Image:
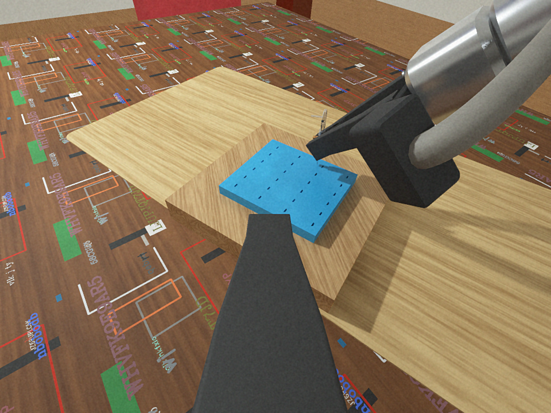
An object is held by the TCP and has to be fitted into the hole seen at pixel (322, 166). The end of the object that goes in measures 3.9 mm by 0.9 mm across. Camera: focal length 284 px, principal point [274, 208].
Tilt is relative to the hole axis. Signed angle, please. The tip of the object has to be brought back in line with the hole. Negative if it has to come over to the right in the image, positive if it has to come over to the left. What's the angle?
2°
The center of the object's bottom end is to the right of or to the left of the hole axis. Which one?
Left
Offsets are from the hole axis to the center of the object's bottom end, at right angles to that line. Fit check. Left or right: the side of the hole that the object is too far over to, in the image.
Left
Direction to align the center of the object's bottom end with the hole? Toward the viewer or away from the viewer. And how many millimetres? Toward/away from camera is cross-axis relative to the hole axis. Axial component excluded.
Toward, 1 mm
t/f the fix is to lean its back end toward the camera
false
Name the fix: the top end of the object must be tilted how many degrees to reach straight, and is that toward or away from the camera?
5 degrees away from the camera
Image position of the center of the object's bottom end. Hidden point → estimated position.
[317, 163]
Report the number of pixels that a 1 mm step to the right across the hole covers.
1.0
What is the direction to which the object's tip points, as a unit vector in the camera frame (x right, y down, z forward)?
[0.01, 0.60, 0.80]
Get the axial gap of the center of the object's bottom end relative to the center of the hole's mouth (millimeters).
2 mm
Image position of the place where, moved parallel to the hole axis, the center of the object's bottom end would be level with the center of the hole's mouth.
[317, 164]
